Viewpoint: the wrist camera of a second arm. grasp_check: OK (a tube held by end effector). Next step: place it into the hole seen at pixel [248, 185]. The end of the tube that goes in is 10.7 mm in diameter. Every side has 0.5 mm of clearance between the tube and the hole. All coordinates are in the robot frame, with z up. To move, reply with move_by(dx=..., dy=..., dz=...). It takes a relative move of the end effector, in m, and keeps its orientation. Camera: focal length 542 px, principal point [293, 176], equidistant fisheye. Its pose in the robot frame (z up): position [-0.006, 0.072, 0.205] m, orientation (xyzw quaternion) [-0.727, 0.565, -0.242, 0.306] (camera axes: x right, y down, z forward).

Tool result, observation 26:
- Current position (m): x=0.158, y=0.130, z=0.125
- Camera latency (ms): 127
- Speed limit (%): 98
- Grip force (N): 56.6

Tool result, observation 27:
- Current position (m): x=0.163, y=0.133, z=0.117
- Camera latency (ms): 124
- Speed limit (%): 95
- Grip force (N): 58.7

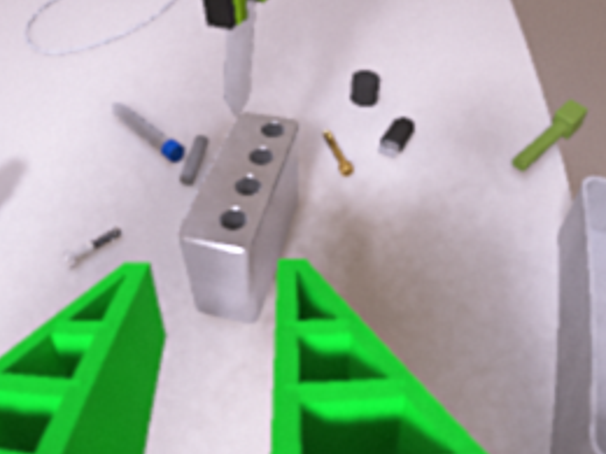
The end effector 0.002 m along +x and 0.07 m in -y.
move_by(dx=0.002, dy=-0.070, dz=0.000)

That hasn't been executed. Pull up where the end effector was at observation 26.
x=0.158, y=0.130, z=0.125

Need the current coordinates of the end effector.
x=0.163, y=0.133, z=0.117
